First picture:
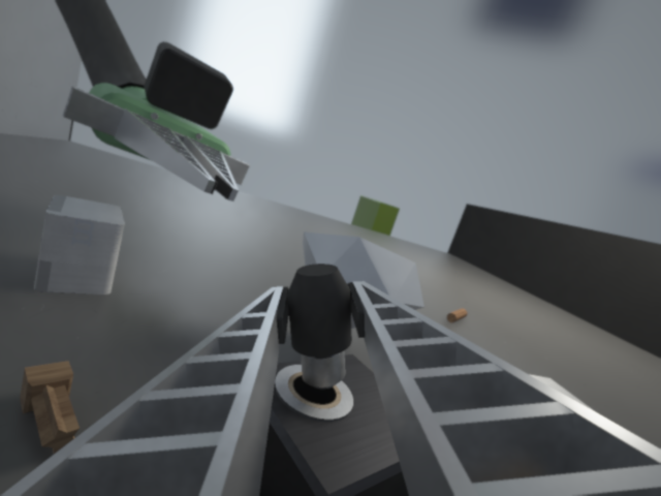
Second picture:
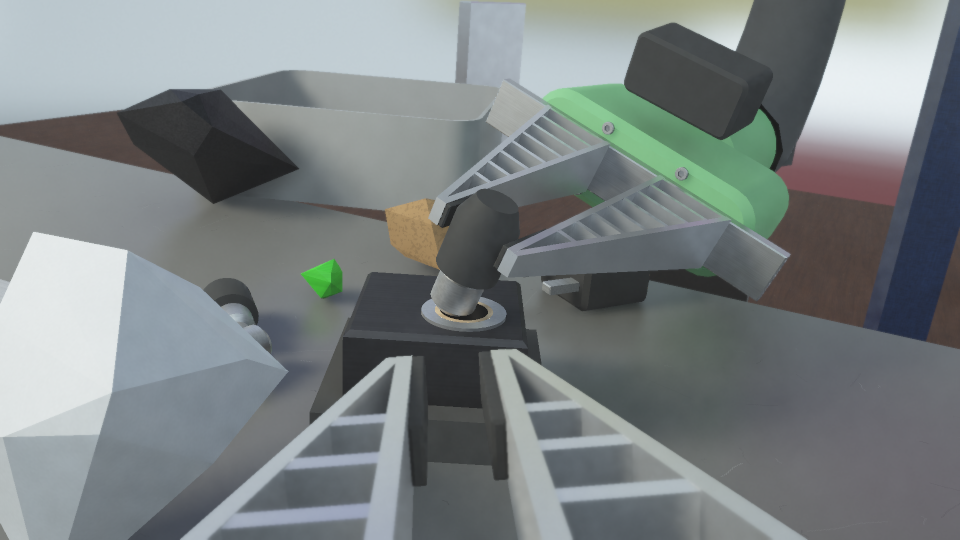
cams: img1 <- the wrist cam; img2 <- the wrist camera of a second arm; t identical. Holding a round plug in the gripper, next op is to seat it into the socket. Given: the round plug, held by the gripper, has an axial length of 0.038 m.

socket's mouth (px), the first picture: [314, 389]
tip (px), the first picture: [324, 379]
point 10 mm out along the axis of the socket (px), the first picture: [324, 361]
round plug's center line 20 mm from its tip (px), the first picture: [320, 323]
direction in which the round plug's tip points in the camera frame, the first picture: [0.05, 0.97, 0.23]
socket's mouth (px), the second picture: [464, 310]
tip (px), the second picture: [450, 305]
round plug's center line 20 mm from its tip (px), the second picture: [474, 252]
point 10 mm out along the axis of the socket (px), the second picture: [466, 280]
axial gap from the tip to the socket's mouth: 2 mm
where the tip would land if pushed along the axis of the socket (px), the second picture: [450, 311]
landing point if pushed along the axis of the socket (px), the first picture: [322, 384]

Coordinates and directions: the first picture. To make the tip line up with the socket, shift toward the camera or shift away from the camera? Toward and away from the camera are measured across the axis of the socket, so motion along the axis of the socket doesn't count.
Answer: toward

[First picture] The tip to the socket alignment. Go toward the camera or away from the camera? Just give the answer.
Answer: toward

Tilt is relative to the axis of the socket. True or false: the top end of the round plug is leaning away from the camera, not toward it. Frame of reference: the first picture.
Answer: False

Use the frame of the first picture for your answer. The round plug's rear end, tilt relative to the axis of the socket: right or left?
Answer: left

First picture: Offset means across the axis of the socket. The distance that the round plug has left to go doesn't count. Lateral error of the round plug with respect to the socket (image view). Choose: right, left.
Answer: Right

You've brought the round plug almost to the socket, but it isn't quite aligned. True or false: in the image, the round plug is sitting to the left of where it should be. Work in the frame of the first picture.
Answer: False

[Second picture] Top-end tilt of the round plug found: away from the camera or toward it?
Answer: The top end is tilted 11° toward the camera.

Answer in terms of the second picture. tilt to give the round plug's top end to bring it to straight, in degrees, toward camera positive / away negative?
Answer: -11°
